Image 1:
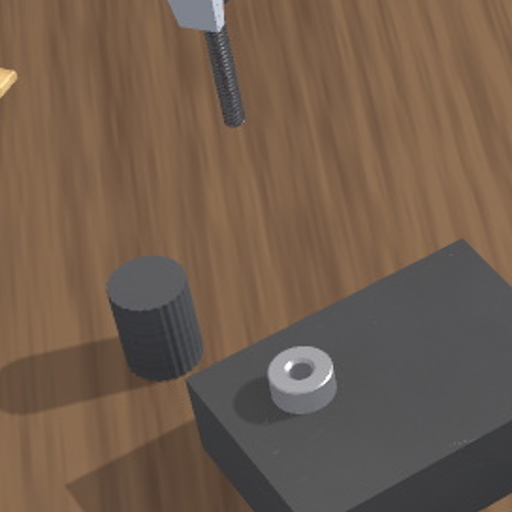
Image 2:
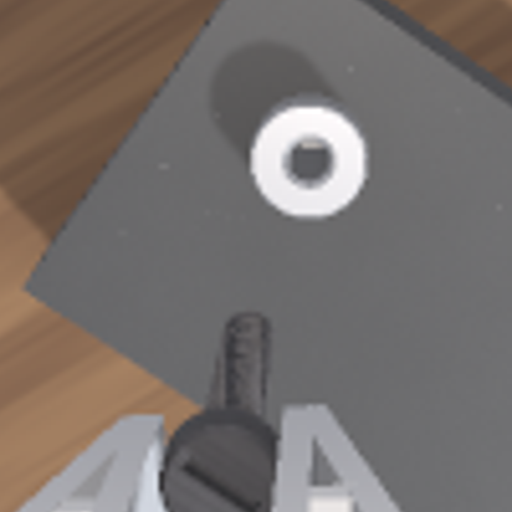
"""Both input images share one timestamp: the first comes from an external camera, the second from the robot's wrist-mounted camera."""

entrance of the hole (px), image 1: [299, 368]
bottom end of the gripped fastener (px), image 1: [234, 120]
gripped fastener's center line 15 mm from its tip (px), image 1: [223, 67]
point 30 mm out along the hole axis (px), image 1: [282, 283]
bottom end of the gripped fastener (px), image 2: [249, 334]
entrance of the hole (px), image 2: [308, 161]
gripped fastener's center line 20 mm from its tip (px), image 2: [236, 405]
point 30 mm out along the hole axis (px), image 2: [305, 211]
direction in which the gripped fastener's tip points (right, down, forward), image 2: [-0.03, -0.15, 0.99]
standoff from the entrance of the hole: 84.3 mm
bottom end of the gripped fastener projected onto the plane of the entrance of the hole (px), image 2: [276, 155]
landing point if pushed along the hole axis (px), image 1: [288, 380]
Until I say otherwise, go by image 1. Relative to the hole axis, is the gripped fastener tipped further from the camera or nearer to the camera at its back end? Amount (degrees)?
0°
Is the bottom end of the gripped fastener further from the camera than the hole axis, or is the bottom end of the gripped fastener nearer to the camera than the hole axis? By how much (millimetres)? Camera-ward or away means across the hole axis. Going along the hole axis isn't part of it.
3.3 mm nearer
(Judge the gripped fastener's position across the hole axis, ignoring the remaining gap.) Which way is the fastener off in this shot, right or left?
It's off to the left.
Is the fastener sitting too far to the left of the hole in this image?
Yes
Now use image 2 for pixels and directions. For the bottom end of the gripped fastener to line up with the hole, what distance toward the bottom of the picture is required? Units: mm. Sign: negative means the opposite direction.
1.0
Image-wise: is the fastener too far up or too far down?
Too far up
